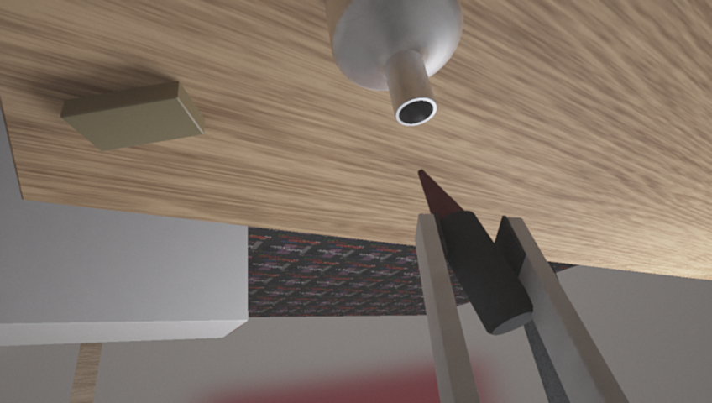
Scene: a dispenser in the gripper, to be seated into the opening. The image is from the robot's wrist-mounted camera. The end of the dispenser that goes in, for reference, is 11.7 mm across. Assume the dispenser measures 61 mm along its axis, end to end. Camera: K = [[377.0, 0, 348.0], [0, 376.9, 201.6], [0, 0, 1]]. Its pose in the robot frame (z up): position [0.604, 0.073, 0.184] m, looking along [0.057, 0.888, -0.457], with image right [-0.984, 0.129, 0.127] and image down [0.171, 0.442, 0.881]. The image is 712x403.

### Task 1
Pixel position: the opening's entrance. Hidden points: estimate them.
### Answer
(416,112)
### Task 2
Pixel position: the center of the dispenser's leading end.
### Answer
(420,171)
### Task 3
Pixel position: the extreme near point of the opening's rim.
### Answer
(413,101)
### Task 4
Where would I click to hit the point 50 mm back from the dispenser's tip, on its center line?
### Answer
(493,289)
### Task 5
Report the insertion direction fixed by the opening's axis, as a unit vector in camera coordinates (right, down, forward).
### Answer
[-0.13, -0.88, 0.46]
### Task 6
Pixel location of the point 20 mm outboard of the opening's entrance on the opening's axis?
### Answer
(427,153)
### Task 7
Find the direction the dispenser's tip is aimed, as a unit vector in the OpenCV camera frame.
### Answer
[-0.31, -0.73, 0.61]
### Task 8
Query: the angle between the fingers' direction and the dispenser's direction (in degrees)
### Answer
26°
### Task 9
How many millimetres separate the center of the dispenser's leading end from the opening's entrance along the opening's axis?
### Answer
27.3 mm
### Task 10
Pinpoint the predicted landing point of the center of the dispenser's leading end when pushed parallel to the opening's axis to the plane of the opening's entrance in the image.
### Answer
(405,114)
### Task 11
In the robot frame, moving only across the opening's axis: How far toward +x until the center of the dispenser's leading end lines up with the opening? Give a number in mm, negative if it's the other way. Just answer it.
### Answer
-4.1
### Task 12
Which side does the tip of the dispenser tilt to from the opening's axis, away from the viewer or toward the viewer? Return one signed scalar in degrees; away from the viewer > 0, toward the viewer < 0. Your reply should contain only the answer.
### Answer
8
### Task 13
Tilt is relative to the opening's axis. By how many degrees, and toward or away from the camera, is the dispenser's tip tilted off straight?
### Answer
8 degrees, away from the camera.
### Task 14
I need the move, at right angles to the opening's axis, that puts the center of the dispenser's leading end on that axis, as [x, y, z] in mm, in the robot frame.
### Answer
[-4.1, 0.0, 0.0]
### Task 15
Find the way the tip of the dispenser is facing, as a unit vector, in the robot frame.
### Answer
[0.21, 0.18, -0.96]
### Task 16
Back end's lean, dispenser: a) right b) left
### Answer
a
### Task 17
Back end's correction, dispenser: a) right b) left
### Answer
b
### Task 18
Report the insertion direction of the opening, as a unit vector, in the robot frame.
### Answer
[0.00, 0.00, -1.00]
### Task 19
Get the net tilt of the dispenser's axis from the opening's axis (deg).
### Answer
16°
